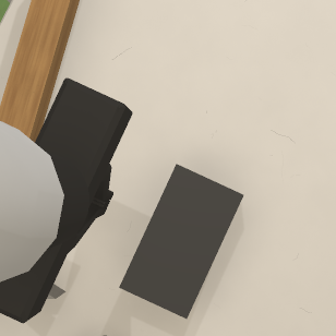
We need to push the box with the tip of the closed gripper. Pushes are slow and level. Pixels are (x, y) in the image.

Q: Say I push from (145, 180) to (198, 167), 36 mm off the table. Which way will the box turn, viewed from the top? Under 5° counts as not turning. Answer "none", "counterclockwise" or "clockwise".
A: clockwise
